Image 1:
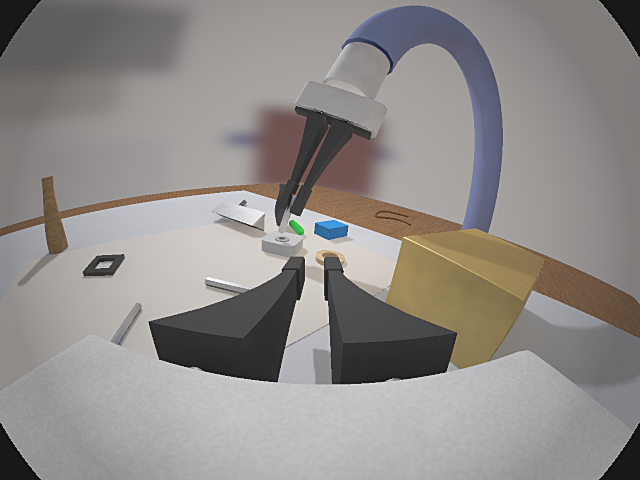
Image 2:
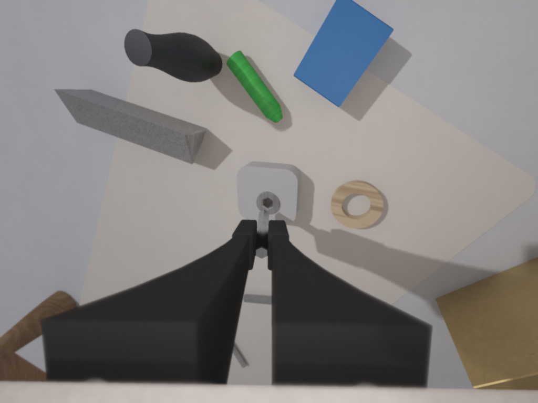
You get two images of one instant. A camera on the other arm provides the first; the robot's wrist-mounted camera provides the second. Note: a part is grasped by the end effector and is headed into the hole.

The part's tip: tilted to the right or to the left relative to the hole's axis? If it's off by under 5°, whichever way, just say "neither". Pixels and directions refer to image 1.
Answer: Left
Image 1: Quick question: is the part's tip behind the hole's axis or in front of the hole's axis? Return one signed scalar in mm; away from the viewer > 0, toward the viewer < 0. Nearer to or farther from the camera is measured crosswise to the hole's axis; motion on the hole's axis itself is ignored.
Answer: -4
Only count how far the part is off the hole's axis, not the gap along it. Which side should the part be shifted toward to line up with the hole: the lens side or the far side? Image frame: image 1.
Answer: the far side
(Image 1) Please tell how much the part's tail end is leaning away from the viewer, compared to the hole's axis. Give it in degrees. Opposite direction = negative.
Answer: -5
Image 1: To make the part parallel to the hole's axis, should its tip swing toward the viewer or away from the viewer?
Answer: Toward
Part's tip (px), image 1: (281,232)
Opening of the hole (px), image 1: (282,238)
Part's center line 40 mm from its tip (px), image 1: (291,202)
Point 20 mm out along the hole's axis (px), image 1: (283,223)
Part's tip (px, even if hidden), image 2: (264,214)
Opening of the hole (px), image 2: (267,203)
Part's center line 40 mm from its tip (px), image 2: (262,243)
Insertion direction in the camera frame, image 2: [0.27, -0.38, 0.88]
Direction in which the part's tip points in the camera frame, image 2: [0.01, -0.38, 0.93]
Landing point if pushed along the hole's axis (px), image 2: (267,209)
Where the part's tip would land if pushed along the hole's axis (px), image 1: (280,239)
